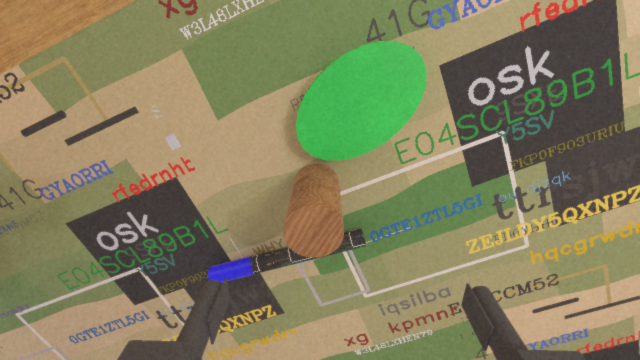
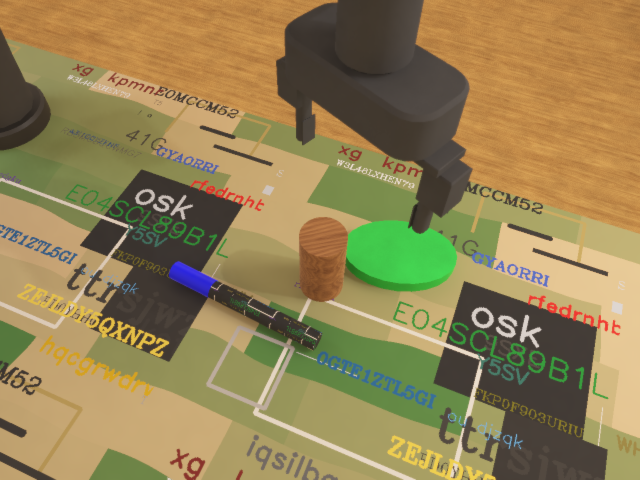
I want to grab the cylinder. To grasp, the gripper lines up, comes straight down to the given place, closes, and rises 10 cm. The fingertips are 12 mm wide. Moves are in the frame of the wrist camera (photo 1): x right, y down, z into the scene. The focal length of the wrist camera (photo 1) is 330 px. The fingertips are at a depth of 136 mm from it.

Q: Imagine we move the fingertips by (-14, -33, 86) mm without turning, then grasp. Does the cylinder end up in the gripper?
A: Yes.

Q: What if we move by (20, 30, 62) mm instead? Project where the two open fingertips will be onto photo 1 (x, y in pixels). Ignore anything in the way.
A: (291, 305) and (452, 309)

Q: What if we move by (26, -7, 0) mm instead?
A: (292, 271) and (527, 276)

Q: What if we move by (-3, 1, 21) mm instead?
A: (235, 277) and (438, 281)

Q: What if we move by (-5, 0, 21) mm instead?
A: (231, 274) and (434, 278)
